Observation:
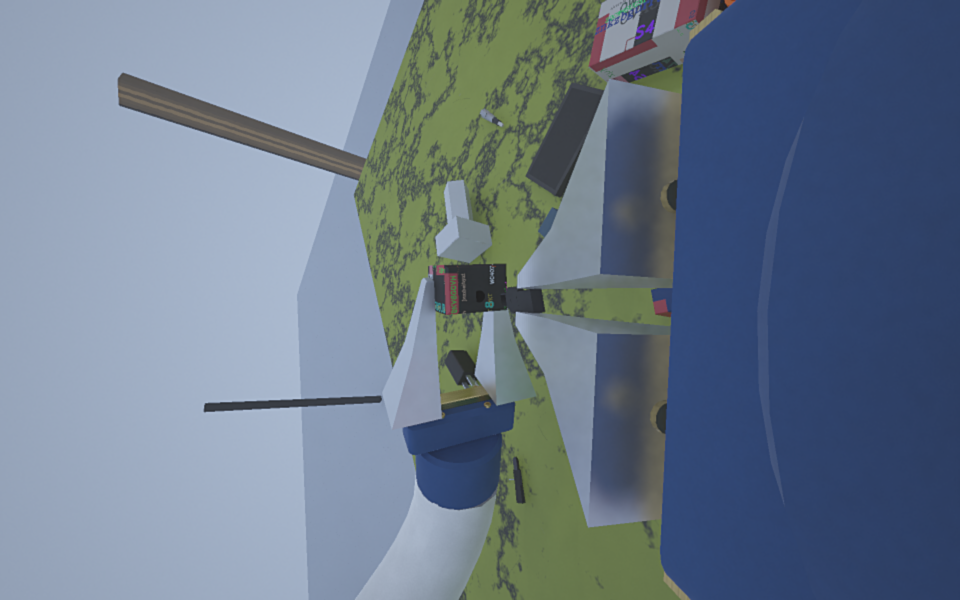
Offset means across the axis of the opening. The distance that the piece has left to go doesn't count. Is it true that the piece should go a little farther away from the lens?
No

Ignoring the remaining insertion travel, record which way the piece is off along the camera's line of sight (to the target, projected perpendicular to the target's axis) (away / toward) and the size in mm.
Away, 2.1 mm

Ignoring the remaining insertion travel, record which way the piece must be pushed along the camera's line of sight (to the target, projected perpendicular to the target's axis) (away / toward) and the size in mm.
Toward, 2.1 mm

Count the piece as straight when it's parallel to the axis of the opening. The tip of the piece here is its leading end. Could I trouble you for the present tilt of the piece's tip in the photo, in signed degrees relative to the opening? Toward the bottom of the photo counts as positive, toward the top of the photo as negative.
+2°

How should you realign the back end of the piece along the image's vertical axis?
Tilt it down

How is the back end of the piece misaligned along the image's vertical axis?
Tilted up

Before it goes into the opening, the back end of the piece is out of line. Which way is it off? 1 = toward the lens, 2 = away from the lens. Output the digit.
1

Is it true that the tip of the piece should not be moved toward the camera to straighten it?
No
